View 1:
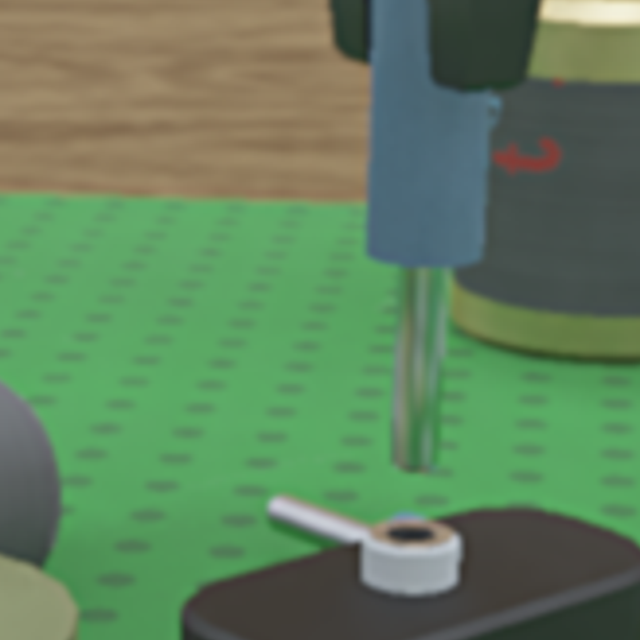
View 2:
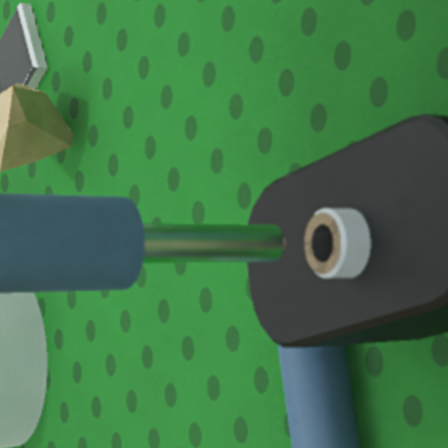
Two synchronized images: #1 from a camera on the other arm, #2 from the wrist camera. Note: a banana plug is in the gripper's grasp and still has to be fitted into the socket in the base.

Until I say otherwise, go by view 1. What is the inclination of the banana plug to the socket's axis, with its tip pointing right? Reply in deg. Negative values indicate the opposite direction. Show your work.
Tip at (413, 467)
30 mm back along its center line: (429, 103)
If it were straight, that would be at (429, 103)
The difference has a component of 0.0 px right
At about 13.04 px/mm, that's 0.0 / 13.04 = 0.0 mm
Its tail end leans asin(0.0 / 30) = 0° that way
So: 0

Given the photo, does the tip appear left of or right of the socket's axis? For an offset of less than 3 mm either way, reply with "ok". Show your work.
Tip at (413, 467), socket at (411, 534)
Gap along the axis ≈ 5.9 mm
Pushed straight in, it lands at (411, 534)
Its miss has a component of 0.0 px left
Scale that way ≈ 12.25 px/mm
Offset = 0.0 / 12.25 = 0.0 mm
So: ok
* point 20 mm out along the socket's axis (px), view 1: (421, 300)
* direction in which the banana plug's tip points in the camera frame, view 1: [0.02, 0.93, 0.36]
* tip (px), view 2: (278, 243)
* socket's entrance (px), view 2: (322, 243)
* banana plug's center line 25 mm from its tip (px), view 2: (53, 243)
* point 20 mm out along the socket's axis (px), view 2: (158, 243)
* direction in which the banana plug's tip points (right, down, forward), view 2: [0.73, 0.00, 0.68]
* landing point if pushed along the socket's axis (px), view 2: (322, 243)
